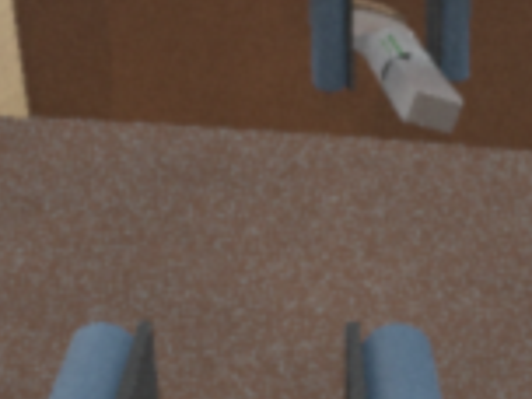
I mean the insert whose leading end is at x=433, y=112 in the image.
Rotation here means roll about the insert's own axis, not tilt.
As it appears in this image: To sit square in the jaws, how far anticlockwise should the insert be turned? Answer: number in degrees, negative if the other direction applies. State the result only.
20

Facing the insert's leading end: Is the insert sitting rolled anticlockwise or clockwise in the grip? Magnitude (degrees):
clockwise, 20 degrees

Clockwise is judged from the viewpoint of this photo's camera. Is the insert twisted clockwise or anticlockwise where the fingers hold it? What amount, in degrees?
clockwise, 20 degrees
